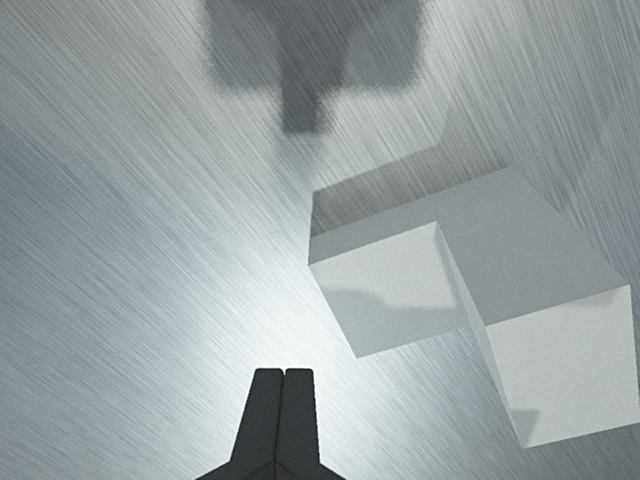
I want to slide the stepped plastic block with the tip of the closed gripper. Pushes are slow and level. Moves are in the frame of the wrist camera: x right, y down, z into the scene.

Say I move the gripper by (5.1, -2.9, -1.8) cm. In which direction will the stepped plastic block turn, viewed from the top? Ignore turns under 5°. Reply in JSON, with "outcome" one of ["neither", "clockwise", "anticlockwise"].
{"outcome": "clockwise"}

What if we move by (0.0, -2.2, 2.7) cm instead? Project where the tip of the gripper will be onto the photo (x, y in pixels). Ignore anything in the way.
(291, 290)

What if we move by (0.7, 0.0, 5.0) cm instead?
(314, 342)

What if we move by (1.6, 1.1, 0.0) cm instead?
(344, 430)

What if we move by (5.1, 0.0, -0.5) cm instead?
(486, 393)

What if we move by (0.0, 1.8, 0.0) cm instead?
(285, 456)

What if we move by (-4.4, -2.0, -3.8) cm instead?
(19, 346)

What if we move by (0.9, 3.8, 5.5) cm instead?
(319, 436)
